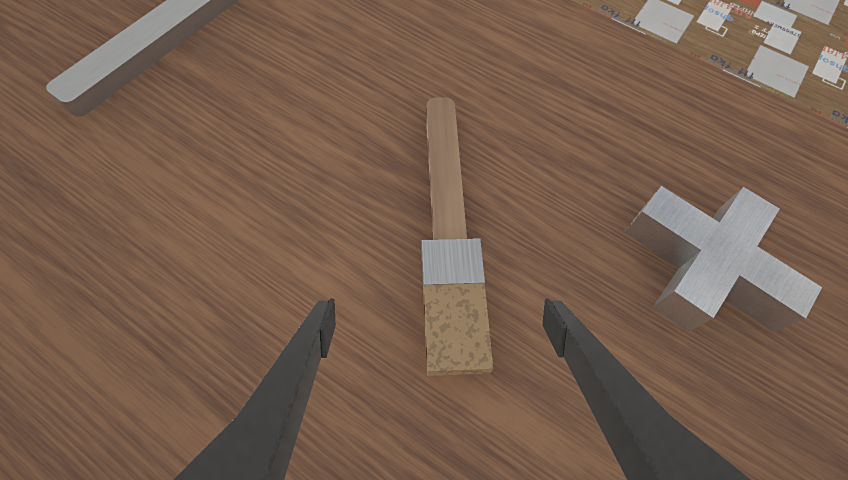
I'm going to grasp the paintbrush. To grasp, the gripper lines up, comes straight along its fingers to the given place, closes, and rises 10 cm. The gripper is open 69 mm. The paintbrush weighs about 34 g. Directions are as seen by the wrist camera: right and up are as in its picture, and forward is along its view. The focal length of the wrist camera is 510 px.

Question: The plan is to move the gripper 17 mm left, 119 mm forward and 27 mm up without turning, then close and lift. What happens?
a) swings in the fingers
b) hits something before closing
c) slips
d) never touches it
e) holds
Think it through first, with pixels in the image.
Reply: Open fingertips: (341, 233) and (464, 234)
Their height above the table: 7 mm
Way in: a finger hits the paintbrush at (468, 249).
Answer: b

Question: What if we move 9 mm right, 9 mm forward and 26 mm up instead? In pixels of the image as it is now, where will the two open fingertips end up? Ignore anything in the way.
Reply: (365, 234) and (562, 235)

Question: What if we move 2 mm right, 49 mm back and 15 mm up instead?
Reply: (309, 277) and (601, 278)

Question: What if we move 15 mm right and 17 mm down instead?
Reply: (381, 363) and (589, 362)

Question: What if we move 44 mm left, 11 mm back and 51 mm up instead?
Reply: (188, 151) and (411, 153)

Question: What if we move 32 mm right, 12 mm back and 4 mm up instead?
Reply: (432, 305) and (655, 305)

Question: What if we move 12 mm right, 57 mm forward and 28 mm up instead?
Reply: (384, 230) and (540, 230)

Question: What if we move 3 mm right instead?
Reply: (345, 311) and (553, 311)

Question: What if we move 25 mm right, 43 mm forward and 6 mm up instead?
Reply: (413, 282) and (578, 282)
